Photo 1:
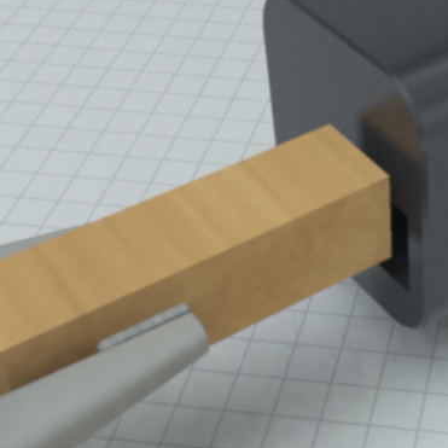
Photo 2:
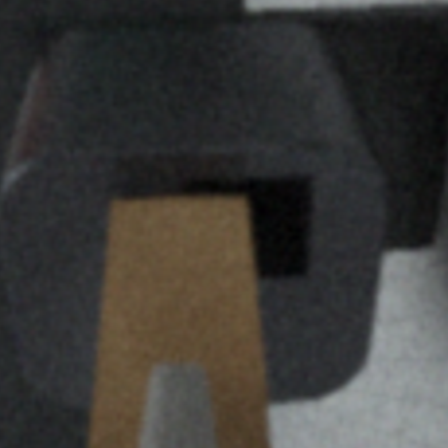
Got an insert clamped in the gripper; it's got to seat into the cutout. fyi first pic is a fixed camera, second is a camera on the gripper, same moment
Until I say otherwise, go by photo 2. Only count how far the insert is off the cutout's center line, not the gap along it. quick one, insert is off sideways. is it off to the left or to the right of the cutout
to the left

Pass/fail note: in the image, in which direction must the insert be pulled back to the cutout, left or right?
Right

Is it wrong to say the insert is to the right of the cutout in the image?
Yes
